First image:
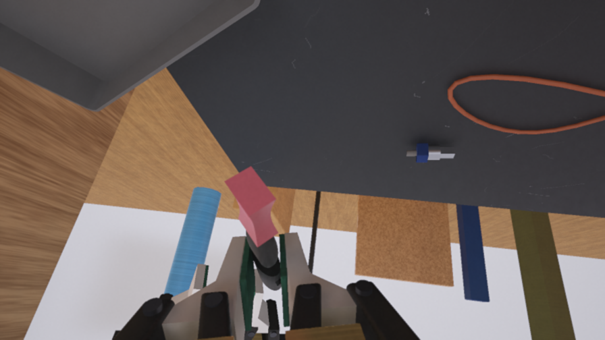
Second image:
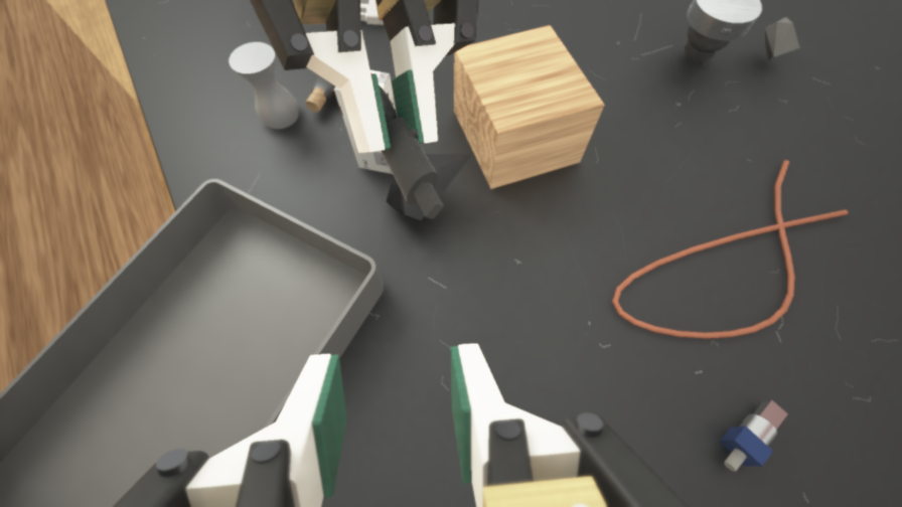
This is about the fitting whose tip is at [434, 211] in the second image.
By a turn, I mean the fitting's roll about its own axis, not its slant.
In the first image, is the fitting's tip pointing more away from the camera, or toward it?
Away
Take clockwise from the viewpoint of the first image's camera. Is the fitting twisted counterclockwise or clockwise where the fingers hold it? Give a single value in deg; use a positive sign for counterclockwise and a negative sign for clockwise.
31.8
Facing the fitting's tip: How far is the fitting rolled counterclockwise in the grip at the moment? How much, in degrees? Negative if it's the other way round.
-31.8
